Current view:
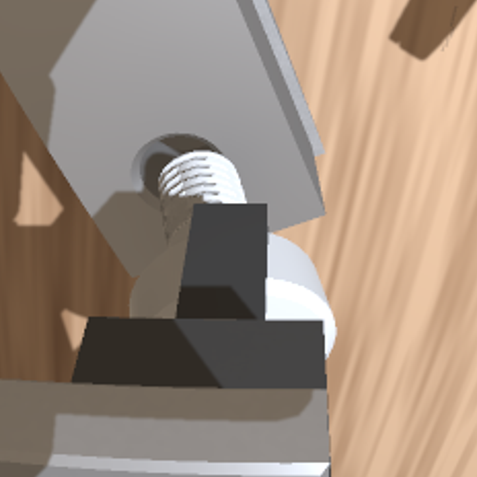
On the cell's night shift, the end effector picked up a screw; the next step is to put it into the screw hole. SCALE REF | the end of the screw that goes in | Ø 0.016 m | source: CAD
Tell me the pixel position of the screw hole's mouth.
(180, 175)
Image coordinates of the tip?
(198, 182)
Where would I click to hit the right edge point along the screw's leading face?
(235, 181)
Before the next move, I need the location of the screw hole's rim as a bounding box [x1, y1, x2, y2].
[139, 140, 221, 209]
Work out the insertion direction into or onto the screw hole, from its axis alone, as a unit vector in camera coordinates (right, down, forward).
[-0.08, -0.59, 0.80]
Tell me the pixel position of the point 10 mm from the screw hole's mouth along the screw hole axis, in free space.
(178, 206)
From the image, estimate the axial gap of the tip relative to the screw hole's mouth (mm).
3
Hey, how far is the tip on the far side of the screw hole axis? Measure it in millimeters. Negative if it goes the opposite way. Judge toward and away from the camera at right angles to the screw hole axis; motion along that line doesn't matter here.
-1
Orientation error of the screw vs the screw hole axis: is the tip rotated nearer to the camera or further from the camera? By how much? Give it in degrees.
1° nearer
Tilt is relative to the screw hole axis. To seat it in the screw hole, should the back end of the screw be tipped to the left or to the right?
left
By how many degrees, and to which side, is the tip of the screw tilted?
9° to the left
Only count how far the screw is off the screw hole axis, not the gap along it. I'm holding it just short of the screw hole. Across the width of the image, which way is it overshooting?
To the right.
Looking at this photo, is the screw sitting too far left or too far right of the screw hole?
It's sitting too far right.
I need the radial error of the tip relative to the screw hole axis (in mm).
4
